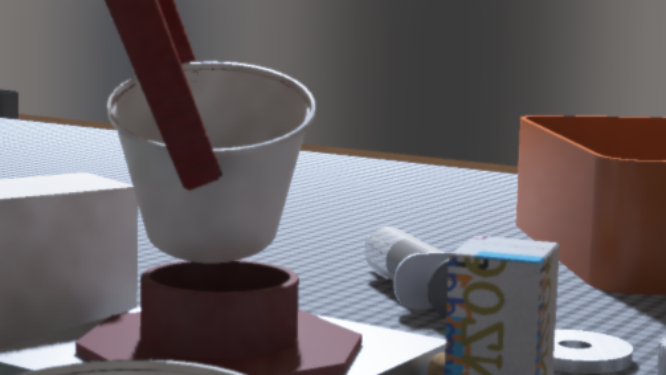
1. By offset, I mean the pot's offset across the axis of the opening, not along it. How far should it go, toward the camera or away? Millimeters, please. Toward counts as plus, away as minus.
+15.9 mm
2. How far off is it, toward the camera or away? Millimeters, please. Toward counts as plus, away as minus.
-15.9 mm
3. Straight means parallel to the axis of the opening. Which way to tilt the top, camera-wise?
Away from the camera.
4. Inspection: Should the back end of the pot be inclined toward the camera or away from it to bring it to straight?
The back end should be inclined 19° away from the camera.
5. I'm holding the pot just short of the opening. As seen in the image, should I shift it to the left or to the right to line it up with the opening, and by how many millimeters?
To the right, 3.0 mm
